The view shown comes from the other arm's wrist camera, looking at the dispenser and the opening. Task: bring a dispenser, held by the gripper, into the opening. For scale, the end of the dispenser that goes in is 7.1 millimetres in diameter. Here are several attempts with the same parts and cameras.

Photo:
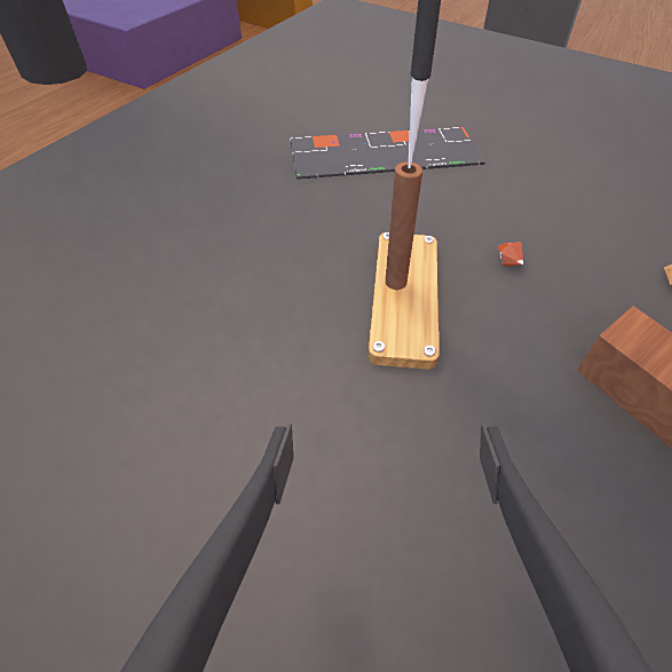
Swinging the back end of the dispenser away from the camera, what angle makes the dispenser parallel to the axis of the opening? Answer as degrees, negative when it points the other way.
0.1

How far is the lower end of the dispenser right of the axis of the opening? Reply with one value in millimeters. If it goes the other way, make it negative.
0

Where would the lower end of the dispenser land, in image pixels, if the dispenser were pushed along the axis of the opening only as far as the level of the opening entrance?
(409, 169)

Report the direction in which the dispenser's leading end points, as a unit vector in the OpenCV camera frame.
[-0.07, 0.69, 0.72]

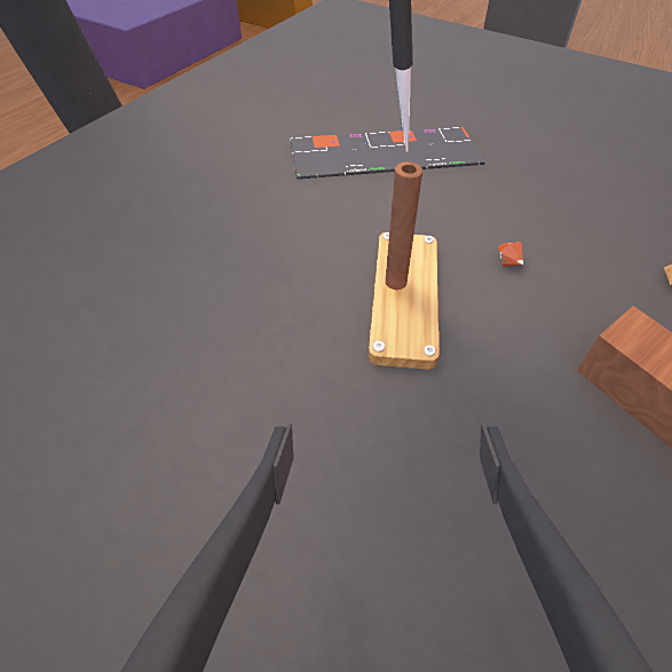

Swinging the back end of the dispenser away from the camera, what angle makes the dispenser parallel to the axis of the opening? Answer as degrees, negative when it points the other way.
6.4

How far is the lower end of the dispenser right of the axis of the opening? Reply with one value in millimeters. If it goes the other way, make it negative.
-2

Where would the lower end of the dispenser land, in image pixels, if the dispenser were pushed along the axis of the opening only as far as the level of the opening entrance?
(406, 155)

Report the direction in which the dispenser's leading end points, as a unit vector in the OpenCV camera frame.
[0.07, 0.62, 0.78]

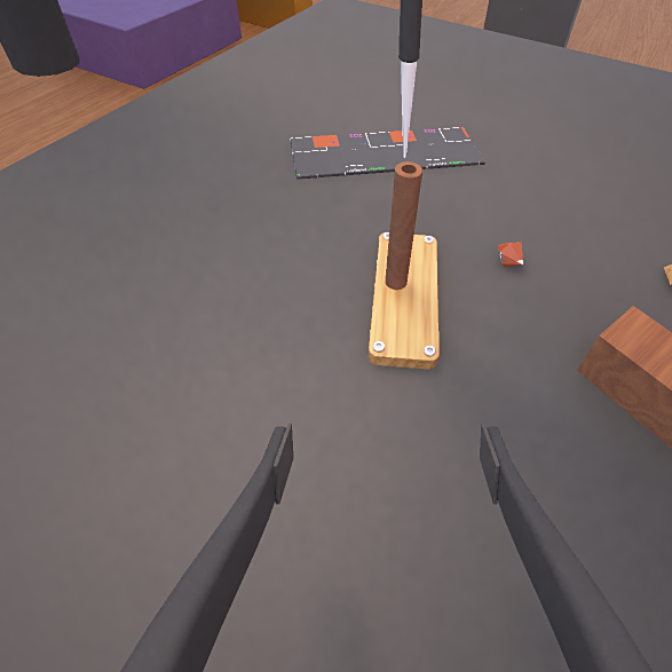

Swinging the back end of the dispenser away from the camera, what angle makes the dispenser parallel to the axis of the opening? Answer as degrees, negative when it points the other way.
-3.5

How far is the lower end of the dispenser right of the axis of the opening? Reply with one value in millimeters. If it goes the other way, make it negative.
-3

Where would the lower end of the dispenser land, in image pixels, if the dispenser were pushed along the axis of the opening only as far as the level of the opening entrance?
(403, 169)

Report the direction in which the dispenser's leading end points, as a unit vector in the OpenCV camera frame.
[-0.01, 0.74, 0.67]

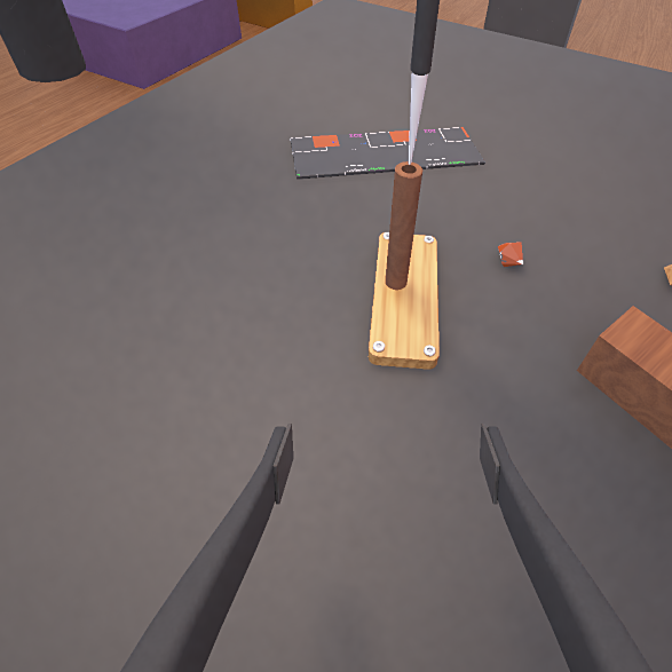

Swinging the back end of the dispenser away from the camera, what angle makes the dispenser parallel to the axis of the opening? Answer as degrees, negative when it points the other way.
0.0

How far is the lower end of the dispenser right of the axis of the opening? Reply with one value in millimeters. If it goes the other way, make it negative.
0

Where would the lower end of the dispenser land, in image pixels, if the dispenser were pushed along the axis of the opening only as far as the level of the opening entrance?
(409, 169)

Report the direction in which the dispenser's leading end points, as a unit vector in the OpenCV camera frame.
[-0.06, 0.69, 0.72]

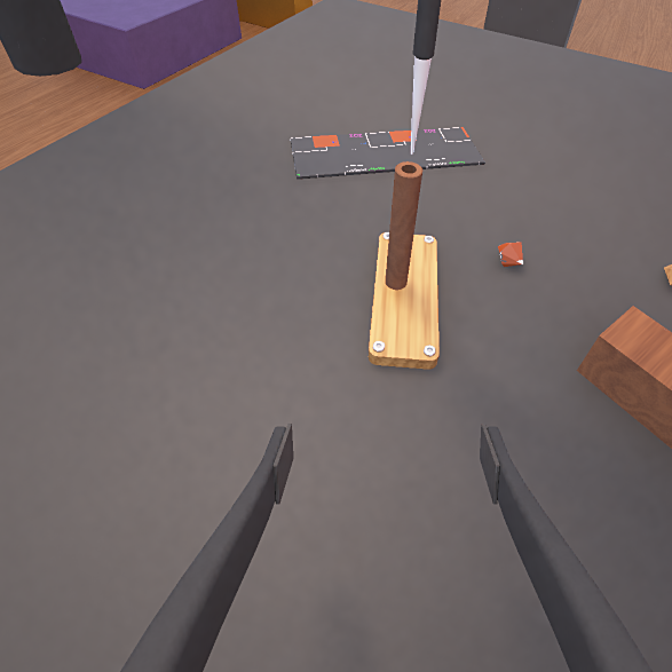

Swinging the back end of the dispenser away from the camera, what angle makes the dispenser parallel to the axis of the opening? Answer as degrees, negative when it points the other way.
0.0

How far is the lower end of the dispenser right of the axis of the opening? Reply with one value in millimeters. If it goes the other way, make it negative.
0

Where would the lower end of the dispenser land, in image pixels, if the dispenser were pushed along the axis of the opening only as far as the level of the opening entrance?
(409, 173)

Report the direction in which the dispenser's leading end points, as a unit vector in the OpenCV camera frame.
[-0.06, 0.69, 0.72]

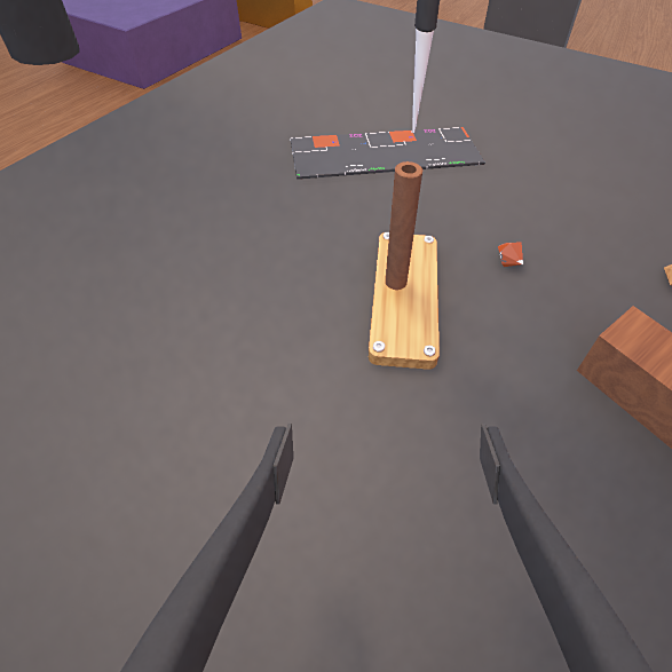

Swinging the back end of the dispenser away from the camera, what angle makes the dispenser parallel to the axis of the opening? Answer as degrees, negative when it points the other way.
0.0

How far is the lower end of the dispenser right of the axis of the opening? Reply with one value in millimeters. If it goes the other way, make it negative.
0

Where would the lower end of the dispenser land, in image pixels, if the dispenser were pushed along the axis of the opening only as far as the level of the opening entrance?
(409, 169)

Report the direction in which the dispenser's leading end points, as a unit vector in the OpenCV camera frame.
[-0.06, 0.69, 0.72]

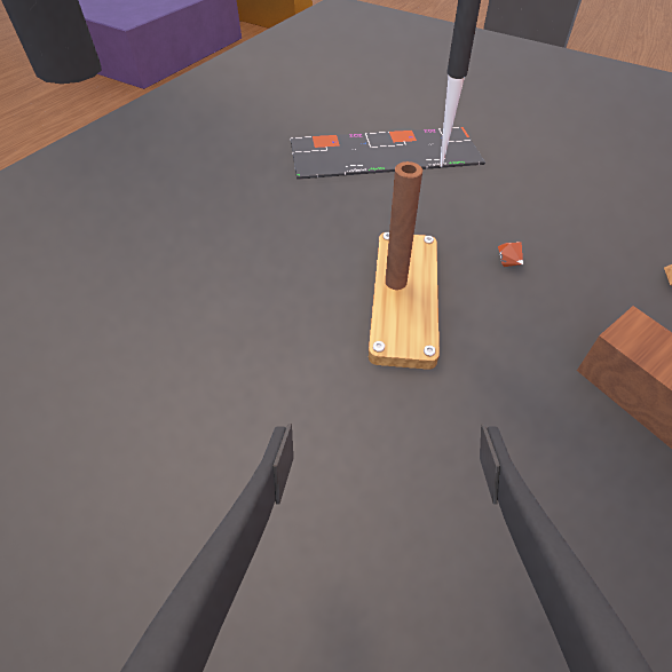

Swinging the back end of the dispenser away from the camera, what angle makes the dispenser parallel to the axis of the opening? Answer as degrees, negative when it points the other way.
0.0

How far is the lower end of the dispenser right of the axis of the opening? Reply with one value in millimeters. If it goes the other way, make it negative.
16

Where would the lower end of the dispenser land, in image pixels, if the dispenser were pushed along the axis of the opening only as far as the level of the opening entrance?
(440, 170)

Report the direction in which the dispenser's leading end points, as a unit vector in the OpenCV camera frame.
[-0.06, 0.69, 0.72]

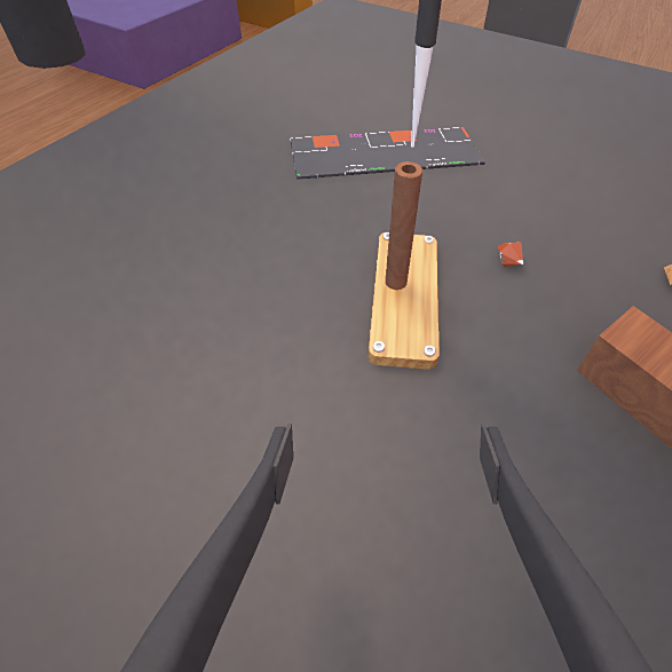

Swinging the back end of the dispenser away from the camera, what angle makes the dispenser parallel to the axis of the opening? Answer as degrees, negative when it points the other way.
-4.1

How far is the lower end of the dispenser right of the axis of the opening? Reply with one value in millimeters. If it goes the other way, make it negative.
0

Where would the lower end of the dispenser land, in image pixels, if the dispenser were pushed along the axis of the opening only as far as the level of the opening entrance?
(409, 170)

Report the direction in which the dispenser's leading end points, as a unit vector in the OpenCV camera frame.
[-0.08, 0.74, 0.67]
